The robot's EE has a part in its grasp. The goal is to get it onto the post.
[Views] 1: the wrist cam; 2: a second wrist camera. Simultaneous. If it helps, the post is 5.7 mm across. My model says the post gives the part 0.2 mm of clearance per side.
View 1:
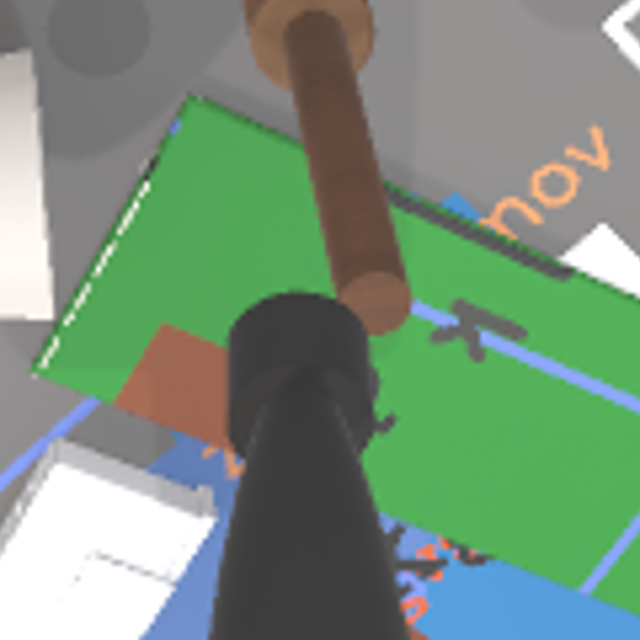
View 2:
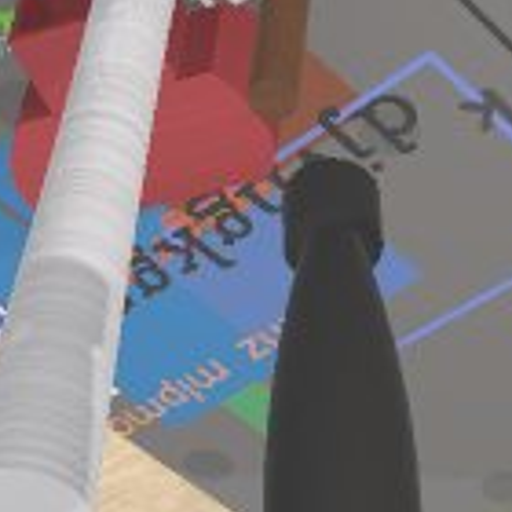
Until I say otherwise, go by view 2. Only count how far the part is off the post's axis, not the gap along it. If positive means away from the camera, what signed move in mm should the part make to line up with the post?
-3.1 mm

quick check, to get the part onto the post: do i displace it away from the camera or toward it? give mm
toward the camera, 3.1 mm

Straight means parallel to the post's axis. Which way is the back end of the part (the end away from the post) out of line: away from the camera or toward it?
Toward it

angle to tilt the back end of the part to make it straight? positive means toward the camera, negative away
-5°

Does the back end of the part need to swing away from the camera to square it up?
Yes

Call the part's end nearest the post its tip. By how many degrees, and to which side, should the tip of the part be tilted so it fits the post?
4° to the right

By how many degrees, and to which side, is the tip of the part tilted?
4° to the left

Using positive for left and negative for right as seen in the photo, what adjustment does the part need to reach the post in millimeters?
+7.4 mm
